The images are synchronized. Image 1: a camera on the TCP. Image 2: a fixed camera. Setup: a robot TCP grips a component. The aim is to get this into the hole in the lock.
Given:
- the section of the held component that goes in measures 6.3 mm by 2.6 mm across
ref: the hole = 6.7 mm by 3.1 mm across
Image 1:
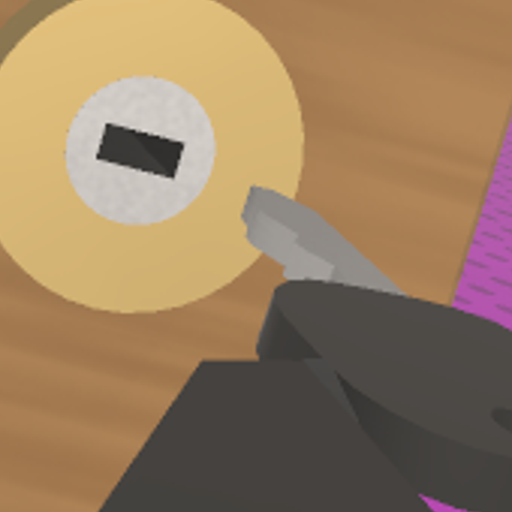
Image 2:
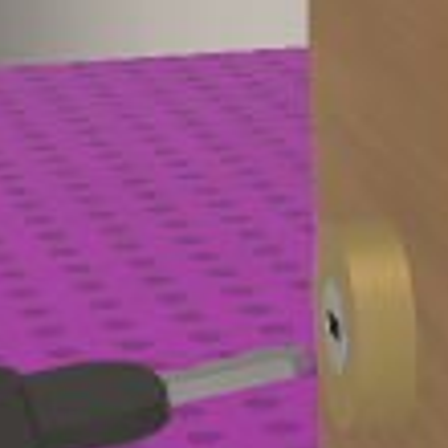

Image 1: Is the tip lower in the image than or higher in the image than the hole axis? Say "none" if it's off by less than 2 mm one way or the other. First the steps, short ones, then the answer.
Tip at (256, 202), hole at (140, 150)
Gap along the axis ≈ 5.5 mm
Pushed straight in, it lands at (236, 183)
Its miss has a component of 34.9 px down in the image
Scale that way ≈ 12.09 px/mm
Offset = 34.9 / 12.09 = 2.9 mm
Answer: Lower
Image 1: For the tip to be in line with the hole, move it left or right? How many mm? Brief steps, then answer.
Tip at (256, 202), hole at (140, 150)
Gap along the axis ≈ 5.5 mm
Pushed straight in, it lands at (236, 183)
Its miss has a component of 96.6 px right
Scale that way ≈ 12.15 px/mm
Offset = 96.6 / 12.15 = 8.0 mm
Answer: 8.0 mm left
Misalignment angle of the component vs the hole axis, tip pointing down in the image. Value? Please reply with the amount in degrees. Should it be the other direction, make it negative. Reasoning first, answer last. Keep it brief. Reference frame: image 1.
Tip at (256, 202)
30 mm back along its center line: (453, 395)
If it were straight, that would be at (404, 342)
The difference has a component of 58.0 px down in the image
At about 15.83 px/mm, that's 58.0 / 15.83 = 3.7 mm
Its tail end leans asin(3.7 / 30) = 7° that way, so its tip points up in the image
Answer: -7
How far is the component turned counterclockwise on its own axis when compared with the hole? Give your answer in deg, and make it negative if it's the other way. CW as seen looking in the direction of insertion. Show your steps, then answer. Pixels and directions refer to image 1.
Across its tip, its midline runs from (251, 218) to (261, 187)
Matched to the hole, that would run from (251, 218) to (262, 187)
So it's rolled about 0°
Answer: 0
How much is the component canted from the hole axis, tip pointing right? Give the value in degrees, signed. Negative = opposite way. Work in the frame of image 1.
-6
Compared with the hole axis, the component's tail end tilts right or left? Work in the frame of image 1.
Right
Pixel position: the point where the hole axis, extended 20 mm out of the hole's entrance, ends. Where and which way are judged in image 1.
(207, 223)
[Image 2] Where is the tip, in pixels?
(306, 355)
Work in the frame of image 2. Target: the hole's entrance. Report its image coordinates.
(334, 327)
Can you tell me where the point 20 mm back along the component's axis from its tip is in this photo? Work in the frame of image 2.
(153, 390)
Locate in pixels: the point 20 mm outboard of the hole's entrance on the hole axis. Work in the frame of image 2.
(179, 340)
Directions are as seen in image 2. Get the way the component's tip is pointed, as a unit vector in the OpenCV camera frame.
[0.89, -0.22, 0.40]
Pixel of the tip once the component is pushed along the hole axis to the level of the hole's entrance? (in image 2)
(349, 351)
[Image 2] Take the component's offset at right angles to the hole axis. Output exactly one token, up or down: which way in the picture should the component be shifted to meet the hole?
up
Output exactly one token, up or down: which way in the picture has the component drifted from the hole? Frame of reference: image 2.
down
